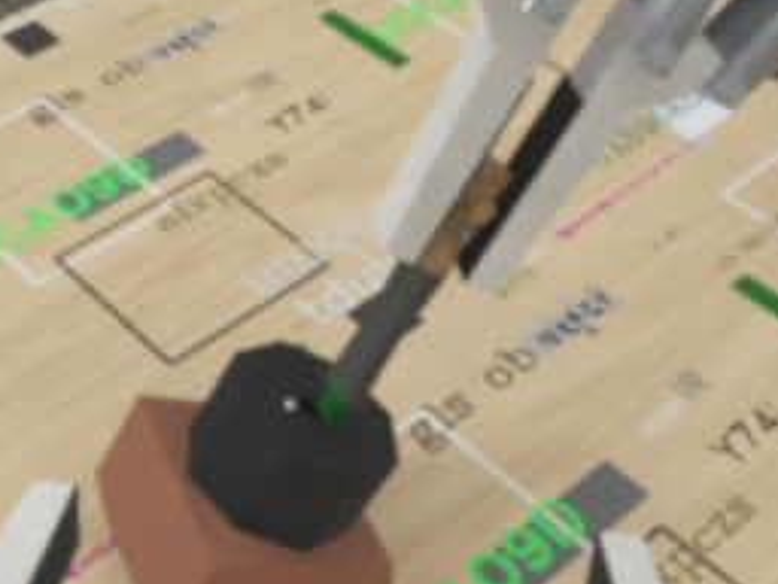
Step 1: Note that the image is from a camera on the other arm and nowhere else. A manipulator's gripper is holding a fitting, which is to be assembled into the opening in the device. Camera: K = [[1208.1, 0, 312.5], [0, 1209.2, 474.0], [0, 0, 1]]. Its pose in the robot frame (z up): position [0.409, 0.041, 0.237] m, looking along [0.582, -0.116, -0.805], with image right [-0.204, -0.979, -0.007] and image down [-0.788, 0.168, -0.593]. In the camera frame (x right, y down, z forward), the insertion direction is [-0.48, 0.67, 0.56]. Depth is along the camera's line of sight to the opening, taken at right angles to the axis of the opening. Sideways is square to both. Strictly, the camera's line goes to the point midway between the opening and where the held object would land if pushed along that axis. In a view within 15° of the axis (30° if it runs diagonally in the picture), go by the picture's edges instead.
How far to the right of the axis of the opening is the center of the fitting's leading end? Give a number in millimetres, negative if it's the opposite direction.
3.3
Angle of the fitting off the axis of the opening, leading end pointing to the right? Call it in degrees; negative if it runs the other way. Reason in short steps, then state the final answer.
Leading end at x=329, y=412
50 mm back along its center line: x=457, y=211
If it were straight, that would be at x=466, y=217
The difference has a component of 11.0 px to the left
At about 5.6 px/mm, that's 11.0 / 5.6 = 2.0 mm
Its tail end leans asin(2.0 / 50) = 2° that way, so its leading end points to the right
Final answer: 2
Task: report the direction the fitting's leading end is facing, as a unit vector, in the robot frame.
[-0.12, 0.49, -0.86]
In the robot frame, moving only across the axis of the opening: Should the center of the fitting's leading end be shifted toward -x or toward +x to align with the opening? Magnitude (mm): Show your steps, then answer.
Move to the right ≈ -3.3 mm, along [-0.60, -0.71, -0.36]
Move away from the viewer ≈ 2.8 mm, along [0.79, -0.47, -0.39]
x: -3.3 × -0.6 + 2.8 × 0.79 = 4.2 mm
Final answer: +x, 4.2 mm
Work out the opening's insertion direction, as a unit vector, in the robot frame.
[-0.10, 0.52, -0.85]
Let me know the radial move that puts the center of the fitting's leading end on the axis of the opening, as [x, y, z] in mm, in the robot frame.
[4.2, 1.0, 0.1]
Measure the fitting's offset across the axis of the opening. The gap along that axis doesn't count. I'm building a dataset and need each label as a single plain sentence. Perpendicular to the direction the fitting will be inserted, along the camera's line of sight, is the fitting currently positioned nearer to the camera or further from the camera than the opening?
It is positioned nearer to the camera.
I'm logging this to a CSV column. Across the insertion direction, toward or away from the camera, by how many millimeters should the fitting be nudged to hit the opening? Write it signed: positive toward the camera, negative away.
-2.8
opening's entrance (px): x=313, y=407
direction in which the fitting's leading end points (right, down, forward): [-0.45, 0.69, 0.57]
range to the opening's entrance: 24.9 cm
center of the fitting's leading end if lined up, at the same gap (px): x=320, y=397
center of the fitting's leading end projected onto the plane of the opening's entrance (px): x=322, y=423
